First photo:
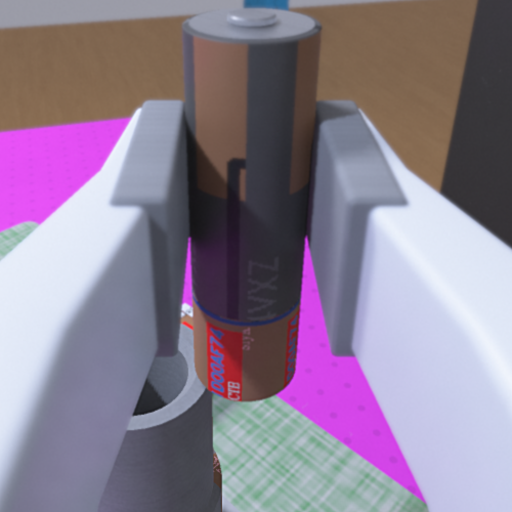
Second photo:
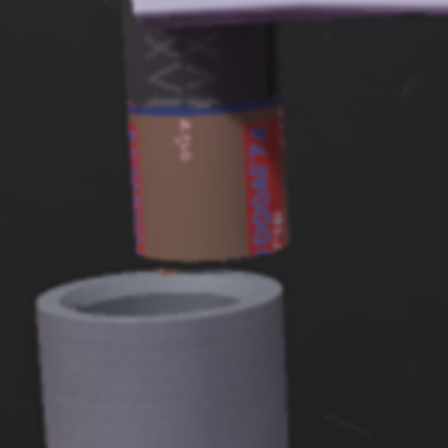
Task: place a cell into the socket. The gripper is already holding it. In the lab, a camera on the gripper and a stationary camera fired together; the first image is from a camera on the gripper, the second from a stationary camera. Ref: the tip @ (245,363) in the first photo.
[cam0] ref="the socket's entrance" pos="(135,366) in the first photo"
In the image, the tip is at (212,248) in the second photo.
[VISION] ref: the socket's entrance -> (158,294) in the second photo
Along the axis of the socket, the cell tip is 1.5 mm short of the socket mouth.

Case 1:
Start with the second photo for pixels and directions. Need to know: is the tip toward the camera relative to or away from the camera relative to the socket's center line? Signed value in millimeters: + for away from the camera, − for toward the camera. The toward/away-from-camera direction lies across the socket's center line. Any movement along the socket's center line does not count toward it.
21.5
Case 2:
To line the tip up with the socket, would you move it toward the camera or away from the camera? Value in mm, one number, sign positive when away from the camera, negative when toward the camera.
-21.5
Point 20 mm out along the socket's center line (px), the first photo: (128,291)
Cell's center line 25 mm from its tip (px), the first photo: (247,265)
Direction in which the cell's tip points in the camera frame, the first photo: [0.00, 0.87, 0.49]
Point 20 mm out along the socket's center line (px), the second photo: (149,137)
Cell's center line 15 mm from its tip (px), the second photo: (207,138)
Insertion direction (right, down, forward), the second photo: [0.07, 0.95, 0.31]
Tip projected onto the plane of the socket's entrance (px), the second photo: (213,259)
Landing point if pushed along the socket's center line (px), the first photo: (245,368)
